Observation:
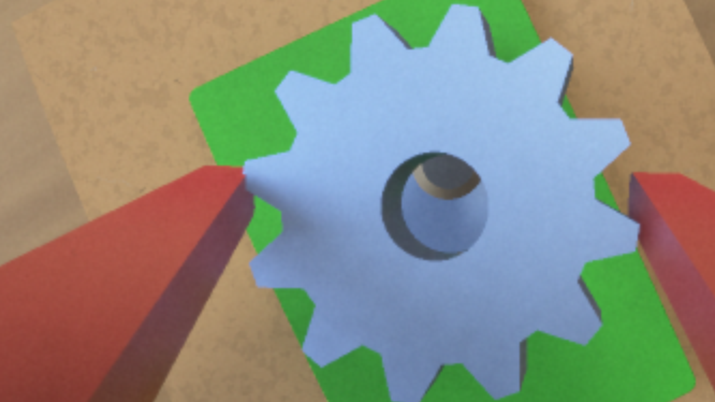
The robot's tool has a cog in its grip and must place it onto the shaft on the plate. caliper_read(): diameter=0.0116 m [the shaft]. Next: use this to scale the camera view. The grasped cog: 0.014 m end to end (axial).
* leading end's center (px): (449, 203)
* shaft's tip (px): (448, 162)
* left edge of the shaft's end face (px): (421, 162)
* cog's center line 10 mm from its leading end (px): (439, 205)
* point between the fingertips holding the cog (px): (441, 192)
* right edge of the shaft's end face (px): (475, 162)
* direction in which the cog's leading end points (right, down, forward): [0.12, 0.08, 0.99]
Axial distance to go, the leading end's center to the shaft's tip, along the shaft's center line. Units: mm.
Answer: Unclear when looking along the axis: about 10 to 26 mm. A side view would settle it.
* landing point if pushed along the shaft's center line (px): (449, 199)
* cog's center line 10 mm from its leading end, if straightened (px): (450, 206)
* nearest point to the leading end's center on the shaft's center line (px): (449, 162)
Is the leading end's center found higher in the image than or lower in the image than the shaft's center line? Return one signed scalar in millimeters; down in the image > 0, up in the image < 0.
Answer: 5.6
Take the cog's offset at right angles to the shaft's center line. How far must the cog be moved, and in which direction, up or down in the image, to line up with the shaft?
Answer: 5.6 mm up
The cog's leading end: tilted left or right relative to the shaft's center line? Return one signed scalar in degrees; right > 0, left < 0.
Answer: 8
